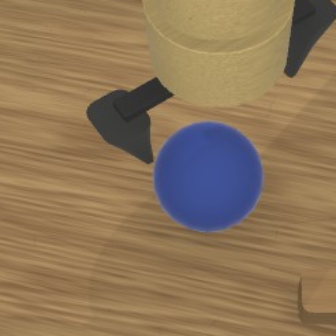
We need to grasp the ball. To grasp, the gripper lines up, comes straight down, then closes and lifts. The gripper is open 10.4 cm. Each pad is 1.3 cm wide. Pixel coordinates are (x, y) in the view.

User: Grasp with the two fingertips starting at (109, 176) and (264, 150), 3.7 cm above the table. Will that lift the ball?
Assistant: Yes
